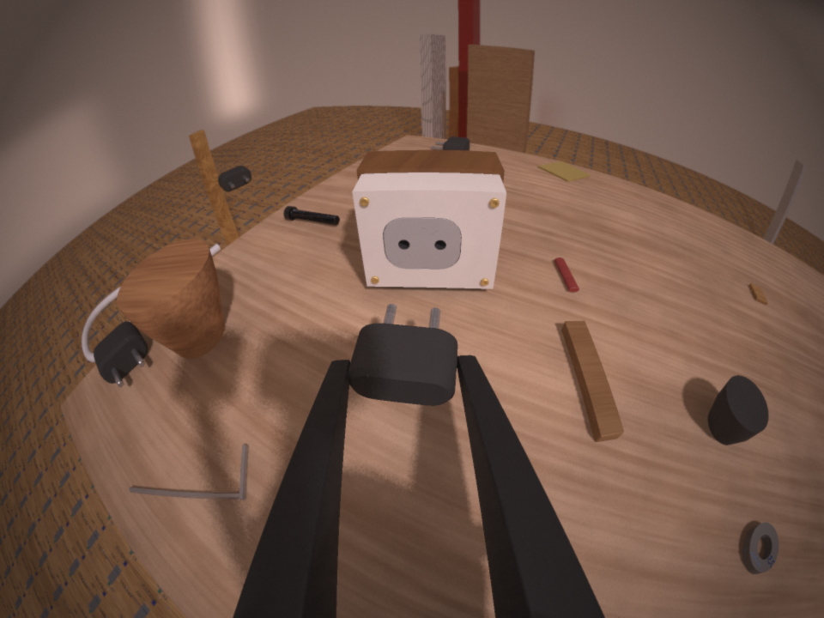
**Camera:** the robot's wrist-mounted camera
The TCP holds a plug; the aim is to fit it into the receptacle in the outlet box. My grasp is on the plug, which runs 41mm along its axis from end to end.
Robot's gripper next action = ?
Swing the plug's rear end 3° right, pivoting on its leading end. Twist it 2° counterclockwise, as seen from its rear end. Move the plug 1.2 mm right and 4.0 mm towards the camera. Then slide it straight in.
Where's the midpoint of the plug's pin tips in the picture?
[413, 308]
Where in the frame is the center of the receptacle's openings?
[422, 244]
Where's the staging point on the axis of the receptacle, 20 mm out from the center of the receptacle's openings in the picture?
[420, 268]
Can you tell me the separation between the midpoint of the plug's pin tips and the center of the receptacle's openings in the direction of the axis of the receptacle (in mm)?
43.2
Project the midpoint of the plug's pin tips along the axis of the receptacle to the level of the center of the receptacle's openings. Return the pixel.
[419, 250]
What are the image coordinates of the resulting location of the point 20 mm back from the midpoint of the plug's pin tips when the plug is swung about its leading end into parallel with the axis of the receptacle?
[410, 344]
